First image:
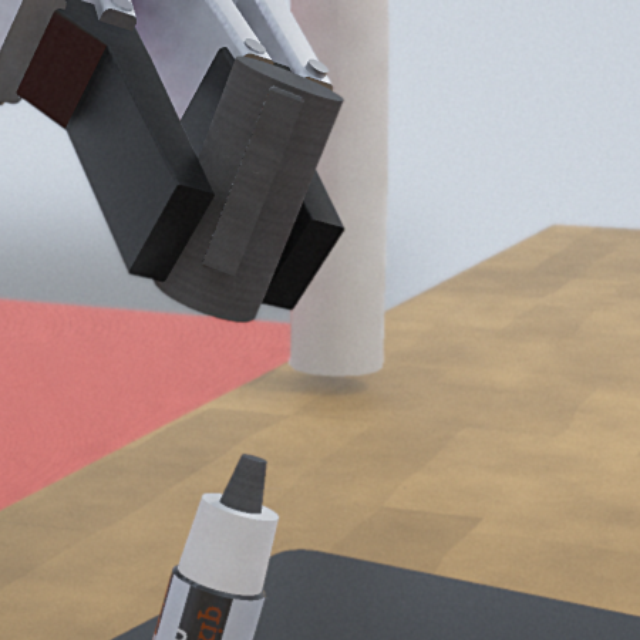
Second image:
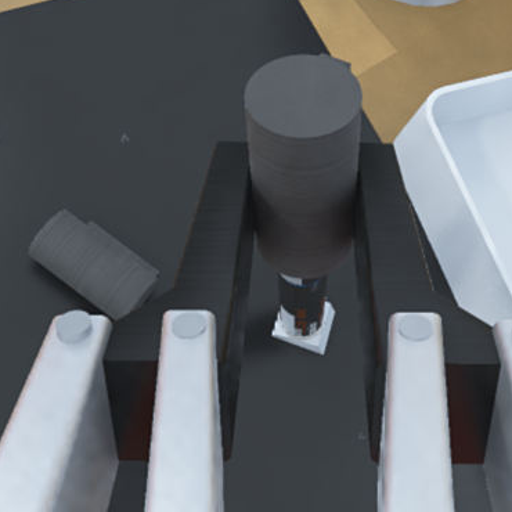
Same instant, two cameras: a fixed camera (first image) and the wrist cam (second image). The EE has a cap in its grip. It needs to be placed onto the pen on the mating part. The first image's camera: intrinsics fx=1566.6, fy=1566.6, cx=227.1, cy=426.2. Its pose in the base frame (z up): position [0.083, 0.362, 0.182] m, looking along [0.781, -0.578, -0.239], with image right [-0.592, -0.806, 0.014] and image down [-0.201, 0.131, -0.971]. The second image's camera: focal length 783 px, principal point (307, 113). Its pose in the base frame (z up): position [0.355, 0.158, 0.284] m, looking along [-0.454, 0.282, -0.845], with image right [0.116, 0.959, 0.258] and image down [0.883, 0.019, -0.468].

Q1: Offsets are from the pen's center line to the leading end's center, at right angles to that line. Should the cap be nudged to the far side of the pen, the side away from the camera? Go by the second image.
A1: Yes
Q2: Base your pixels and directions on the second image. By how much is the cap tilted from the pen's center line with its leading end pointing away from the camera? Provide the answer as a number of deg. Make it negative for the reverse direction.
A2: -11
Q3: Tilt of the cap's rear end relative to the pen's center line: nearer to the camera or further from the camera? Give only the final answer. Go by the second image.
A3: further
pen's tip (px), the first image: (254, 458)
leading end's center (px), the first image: (203, 299)
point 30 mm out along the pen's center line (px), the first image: (305, 281)
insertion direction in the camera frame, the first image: [-0.27, 0.95, 0.17]
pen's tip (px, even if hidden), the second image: (302, 163)
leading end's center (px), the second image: (304, 238)
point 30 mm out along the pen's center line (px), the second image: (302, 94)
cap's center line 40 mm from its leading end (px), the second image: (303, 98)
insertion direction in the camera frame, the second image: [-0.01, 0.55, 0.84]
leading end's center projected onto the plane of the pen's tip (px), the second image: (304, 275)
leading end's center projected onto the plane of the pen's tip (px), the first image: (173, 409)
